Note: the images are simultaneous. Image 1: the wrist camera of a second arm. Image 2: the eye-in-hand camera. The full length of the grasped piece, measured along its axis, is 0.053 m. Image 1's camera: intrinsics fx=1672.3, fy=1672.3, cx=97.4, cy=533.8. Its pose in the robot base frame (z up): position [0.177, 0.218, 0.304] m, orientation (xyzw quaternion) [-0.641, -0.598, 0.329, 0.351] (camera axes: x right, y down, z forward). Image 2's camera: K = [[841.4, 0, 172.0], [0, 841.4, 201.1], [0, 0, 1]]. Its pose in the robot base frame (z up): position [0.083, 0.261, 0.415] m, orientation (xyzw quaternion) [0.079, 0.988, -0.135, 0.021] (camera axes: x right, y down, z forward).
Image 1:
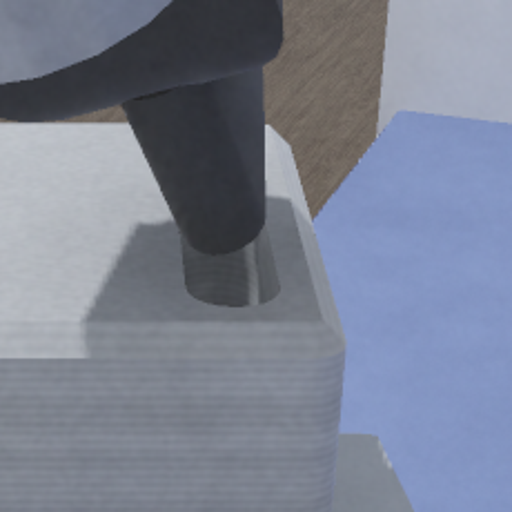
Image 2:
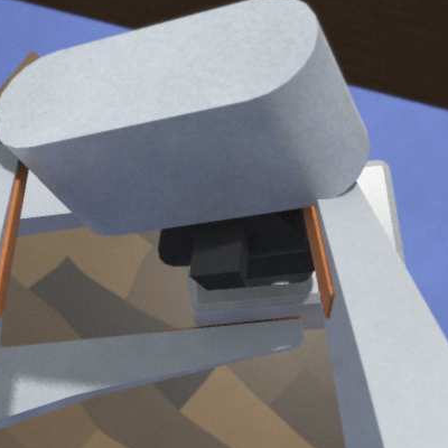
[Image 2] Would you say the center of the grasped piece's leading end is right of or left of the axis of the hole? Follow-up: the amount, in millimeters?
2.7 mm right
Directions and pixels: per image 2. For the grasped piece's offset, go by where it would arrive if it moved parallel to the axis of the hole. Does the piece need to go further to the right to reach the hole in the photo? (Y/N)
N
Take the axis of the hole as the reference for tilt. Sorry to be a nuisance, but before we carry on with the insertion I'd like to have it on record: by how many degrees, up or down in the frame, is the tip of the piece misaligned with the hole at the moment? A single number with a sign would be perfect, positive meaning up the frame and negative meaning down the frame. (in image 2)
-19°
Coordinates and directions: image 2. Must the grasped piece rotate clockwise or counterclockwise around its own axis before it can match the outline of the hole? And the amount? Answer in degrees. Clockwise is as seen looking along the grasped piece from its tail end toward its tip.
7° counterclockwise
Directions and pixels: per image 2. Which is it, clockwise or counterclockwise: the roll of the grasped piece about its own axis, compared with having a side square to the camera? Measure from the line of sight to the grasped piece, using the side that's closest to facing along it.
Clockwise
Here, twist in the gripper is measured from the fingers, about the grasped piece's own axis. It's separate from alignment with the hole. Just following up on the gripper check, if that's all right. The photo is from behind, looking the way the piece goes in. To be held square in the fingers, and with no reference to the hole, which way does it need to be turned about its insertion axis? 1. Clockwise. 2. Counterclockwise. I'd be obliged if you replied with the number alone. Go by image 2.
2
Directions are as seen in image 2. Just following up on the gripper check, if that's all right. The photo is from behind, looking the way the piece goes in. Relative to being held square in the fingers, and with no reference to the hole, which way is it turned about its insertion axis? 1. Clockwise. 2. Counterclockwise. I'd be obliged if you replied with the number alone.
1
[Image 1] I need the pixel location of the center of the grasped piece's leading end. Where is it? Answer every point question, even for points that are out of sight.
(226, 153)
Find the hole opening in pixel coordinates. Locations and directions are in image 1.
(225, 245)
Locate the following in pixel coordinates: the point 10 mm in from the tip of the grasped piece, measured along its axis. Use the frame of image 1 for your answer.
(179, 39)
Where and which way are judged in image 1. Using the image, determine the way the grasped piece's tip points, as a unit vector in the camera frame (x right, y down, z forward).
[0.36, 0.54, 0.76]
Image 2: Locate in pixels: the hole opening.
(260, 270)
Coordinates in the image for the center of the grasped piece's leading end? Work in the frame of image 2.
(276, 263)
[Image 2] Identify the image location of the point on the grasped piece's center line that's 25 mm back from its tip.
(222, 187)
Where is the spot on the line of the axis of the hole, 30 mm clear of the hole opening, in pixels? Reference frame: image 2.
(269, 233)
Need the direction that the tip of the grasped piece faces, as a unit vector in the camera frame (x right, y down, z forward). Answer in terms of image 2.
[0.43, 0.53, 0.73]
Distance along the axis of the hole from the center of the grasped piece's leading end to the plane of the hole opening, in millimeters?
5.5 mm
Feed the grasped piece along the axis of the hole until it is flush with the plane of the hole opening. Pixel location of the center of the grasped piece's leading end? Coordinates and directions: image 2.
(274, 268)
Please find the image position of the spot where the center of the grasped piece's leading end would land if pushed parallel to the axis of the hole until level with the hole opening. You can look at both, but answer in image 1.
(223, 230)
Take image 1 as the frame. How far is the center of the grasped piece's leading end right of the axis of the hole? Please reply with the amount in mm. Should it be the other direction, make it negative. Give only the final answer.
-0.2
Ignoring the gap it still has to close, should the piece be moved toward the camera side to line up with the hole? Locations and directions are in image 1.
Yes
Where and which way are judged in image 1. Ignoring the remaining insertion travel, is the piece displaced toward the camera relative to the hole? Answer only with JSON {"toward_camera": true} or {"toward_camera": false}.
{"toward_camera": false}
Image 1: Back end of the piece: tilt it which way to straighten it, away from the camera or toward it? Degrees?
Away from the camera, 24°
